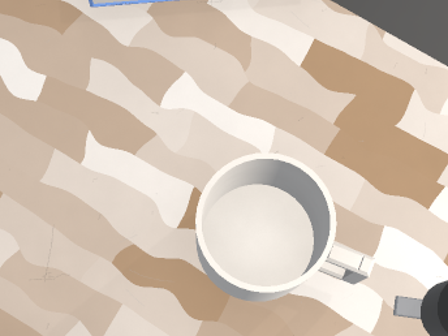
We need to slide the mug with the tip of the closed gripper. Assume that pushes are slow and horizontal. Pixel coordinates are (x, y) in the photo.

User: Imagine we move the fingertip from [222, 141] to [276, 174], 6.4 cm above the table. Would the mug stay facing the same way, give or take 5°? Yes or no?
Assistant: No
